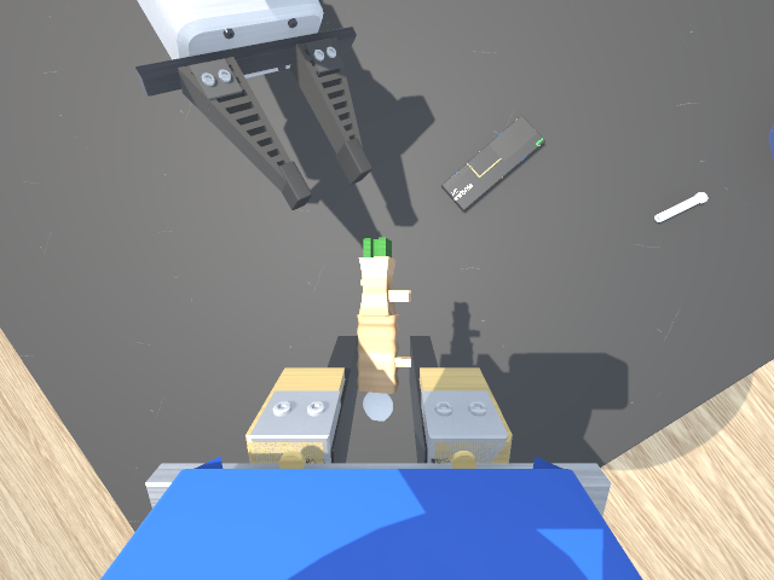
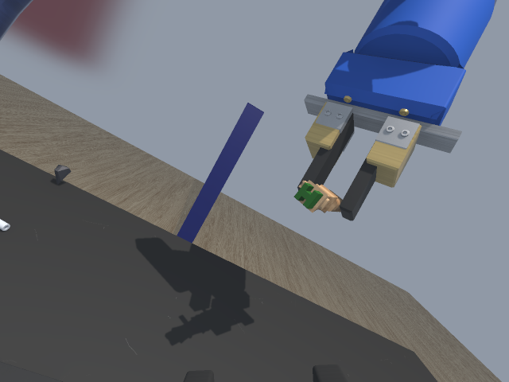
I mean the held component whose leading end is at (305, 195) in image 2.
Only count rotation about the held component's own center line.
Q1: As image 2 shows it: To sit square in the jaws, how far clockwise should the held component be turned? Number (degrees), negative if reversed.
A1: -15
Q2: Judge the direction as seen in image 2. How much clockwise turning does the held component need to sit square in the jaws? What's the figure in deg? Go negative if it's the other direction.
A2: -15
